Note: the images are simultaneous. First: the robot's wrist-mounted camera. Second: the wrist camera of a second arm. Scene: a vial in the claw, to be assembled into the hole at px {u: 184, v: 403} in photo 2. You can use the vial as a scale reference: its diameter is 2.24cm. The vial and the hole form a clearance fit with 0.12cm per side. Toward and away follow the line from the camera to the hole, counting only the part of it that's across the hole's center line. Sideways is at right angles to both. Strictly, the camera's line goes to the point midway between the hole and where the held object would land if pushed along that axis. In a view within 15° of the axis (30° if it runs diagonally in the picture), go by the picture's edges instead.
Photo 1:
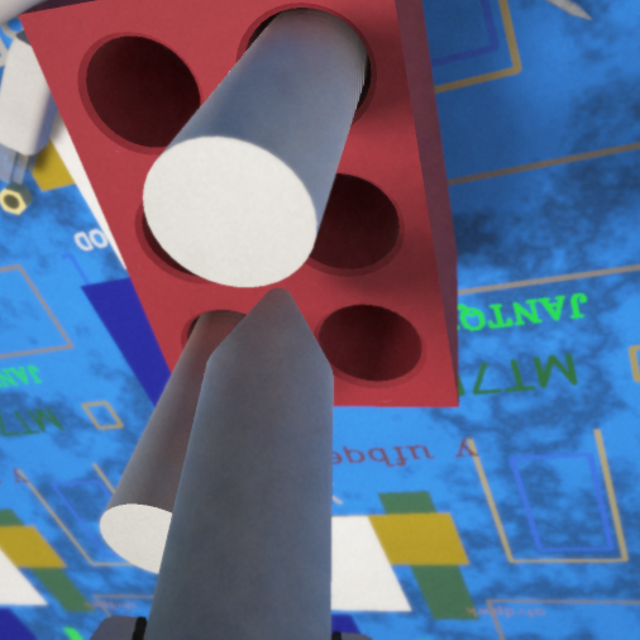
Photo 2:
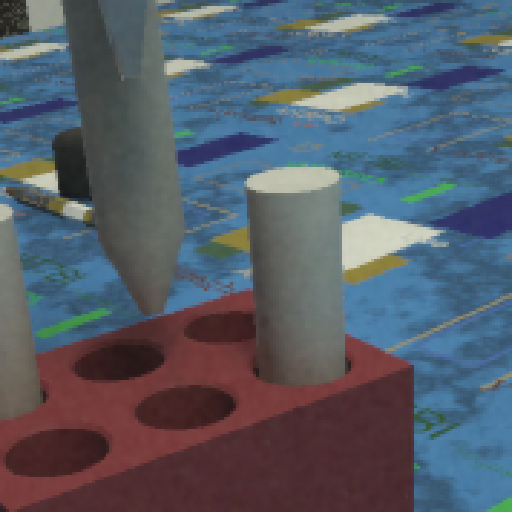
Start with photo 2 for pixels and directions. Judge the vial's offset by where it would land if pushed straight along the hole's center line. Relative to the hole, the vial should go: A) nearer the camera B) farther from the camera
A
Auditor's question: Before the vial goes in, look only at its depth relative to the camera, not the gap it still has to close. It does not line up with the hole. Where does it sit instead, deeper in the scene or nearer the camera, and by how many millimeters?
Deeper in the scene, 24 mm
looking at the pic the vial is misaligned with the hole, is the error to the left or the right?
to the left
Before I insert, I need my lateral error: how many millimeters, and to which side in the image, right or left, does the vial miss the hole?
6 mm, left
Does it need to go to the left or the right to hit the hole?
right
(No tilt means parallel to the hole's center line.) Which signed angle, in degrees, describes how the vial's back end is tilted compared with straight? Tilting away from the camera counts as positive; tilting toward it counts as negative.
+9°
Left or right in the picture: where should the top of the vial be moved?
Right
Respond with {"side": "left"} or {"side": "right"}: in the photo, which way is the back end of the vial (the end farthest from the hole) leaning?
{"side": "left"}
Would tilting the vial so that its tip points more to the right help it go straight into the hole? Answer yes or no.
no
